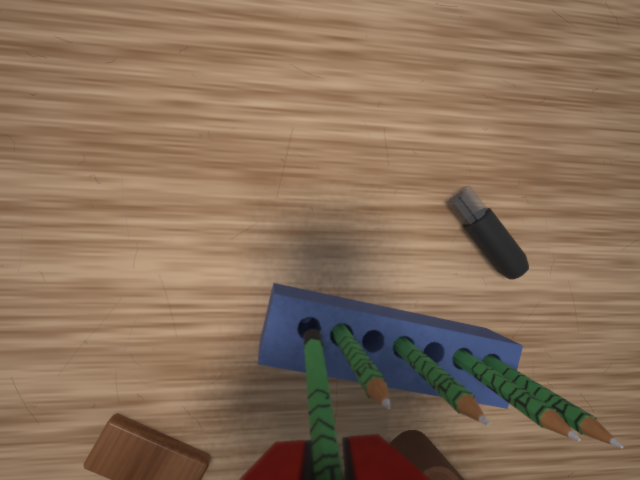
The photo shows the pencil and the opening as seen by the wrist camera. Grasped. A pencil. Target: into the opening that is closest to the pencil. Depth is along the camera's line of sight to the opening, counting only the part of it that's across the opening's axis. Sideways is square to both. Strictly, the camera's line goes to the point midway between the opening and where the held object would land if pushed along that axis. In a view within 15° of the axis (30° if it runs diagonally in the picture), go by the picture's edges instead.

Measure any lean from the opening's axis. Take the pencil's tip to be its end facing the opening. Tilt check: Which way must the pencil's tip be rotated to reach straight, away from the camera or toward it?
The tip must be rotated 8° away from the camera.
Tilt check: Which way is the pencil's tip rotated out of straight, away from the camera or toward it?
The tip is rotated 8° toward the camera.
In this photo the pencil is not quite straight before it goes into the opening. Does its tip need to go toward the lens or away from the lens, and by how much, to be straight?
Away from the lens, 8°
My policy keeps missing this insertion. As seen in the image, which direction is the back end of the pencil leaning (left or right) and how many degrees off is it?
Left, 7 degrees
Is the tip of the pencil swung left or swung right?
It's swung right.
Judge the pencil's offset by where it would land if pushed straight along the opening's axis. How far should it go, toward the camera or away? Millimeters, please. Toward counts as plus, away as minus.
+1 mm
